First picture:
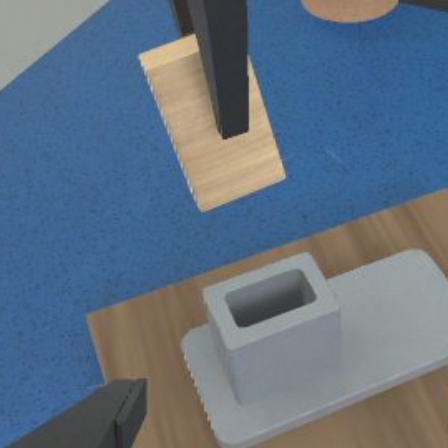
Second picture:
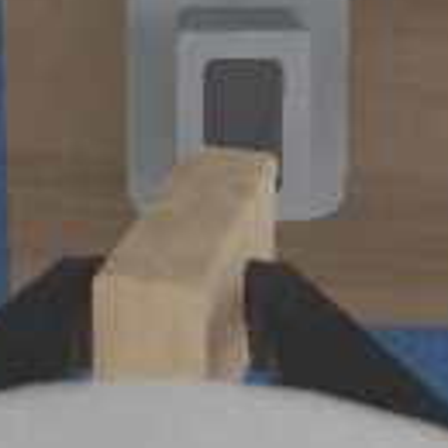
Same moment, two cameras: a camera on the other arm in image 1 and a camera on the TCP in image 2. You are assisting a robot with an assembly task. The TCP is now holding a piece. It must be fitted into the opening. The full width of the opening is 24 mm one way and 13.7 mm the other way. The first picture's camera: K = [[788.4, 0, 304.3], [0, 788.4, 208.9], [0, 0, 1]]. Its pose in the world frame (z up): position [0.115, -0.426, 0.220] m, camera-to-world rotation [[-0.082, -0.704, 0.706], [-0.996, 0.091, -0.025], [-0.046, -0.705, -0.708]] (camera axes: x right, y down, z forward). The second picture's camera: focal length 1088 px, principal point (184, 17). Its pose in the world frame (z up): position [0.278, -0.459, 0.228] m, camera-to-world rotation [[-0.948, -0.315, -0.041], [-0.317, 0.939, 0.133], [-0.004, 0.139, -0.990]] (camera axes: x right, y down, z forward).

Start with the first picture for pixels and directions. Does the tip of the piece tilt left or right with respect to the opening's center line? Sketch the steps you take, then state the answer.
Tip at (238, 184)
30 mm back along its center line: (199, 75)
If it were straight, that would be at (223, 85)
The difference has a component of 22.9 px left
At about 4.51 px/mm, that's 22.9 / 4.51 = 5.1 mm
Its rear end leans asin(5.1 / 30) = 10° that way, so its tip points right
=> Right
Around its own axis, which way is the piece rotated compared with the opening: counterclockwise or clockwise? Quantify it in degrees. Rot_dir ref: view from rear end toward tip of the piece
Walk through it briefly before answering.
Across its tip, its midline runs from (195, 202) to (279, 168)
Matched to the opening, that would run from (196, 202) to (279, 167)
So it's rolled about 2° clockwise
=> Clockwise, 2°
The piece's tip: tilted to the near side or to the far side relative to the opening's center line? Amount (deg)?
Near side, 13°
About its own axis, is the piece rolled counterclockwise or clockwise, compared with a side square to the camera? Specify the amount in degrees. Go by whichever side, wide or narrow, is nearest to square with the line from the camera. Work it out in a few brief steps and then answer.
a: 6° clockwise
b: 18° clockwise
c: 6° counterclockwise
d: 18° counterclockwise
Across its tip, its midline runs from (195, 202) to (279, 168)
Square to the camera, that would run from (194, 199) to (281, 170)
So it's rolled about 6° counterclockwise
=> c
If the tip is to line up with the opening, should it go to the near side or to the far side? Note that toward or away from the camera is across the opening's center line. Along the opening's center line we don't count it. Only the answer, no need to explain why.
Near side
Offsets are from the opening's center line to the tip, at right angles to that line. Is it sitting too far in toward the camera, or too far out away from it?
Too far out away from it
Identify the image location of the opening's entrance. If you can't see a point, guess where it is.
(270, 297)
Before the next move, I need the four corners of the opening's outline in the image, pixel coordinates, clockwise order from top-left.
(222, 294), (299, 266), (319, 300), (238, 330)
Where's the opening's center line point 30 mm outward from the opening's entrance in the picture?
(261, 223)
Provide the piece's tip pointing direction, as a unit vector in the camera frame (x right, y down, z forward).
[0.24, 0.81, 0.54]
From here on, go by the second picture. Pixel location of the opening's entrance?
(243, 126)
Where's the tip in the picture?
(230, 226)
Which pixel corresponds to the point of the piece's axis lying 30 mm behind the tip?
(168, 342)
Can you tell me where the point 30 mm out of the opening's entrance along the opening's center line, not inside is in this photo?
(253, 176)
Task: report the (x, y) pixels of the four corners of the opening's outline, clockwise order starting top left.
(203, 58), (283, 57), (282, 194), (203, 194)
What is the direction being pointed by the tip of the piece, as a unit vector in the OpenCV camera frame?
[0.26, -0.24, 0.94]
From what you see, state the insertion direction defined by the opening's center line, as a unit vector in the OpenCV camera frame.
[0.00, -0.14, 0.99]
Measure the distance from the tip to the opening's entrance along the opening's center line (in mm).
41.8 mm
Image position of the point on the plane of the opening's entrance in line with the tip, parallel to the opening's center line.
(221, 147)
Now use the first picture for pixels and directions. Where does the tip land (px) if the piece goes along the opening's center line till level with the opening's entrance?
(253, 291)
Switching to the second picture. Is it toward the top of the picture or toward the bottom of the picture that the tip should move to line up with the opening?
Up
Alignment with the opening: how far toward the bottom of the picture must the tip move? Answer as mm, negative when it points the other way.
-3.5
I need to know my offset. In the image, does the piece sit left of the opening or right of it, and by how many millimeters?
Left of it, 3.8 mm
